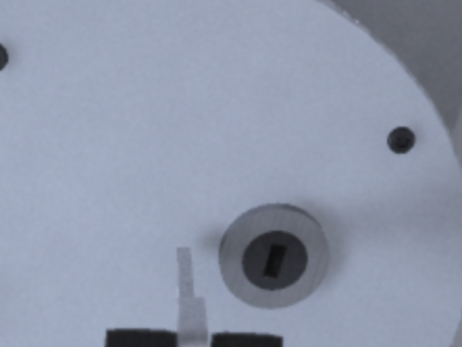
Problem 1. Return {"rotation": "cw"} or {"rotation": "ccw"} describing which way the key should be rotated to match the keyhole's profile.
{"rotation": "cw"}
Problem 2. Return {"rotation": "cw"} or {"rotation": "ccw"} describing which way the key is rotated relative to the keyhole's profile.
{"rotation": "ccw"}
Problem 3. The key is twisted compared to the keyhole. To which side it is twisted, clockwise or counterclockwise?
Counterclockwise
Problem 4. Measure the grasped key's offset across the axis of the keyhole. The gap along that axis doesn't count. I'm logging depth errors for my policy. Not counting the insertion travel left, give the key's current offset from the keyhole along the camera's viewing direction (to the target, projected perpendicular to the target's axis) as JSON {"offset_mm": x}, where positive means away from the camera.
{"offset_mm": -6}
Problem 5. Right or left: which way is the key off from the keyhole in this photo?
It's off to the left.
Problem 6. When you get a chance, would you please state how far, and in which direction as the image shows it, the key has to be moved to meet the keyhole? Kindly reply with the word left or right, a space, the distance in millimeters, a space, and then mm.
right 16 mm
